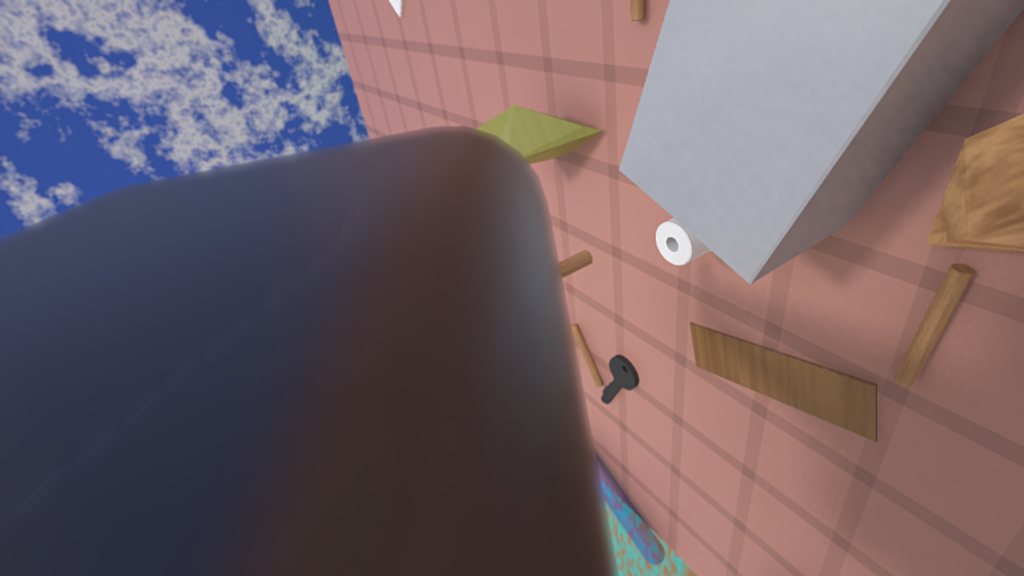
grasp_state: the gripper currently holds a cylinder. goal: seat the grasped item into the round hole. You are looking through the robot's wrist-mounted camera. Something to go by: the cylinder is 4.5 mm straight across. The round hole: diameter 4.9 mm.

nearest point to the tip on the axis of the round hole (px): [612, 275]
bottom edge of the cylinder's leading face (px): [591, 263]
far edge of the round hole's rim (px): [667, 246]
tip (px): [588, 256]
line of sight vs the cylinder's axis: 58 degrees
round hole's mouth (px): [672, 244]
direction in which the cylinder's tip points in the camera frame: [0.83, -0.40, 0.39]
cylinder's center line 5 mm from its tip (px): [575, 263]
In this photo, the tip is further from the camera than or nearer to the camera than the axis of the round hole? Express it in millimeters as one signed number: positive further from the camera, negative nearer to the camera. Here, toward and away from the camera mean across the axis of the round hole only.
6.7
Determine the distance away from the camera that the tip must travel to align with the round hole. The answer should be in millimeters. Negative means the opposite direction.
-6.7
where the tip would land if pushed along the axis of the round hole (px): [647, 227]
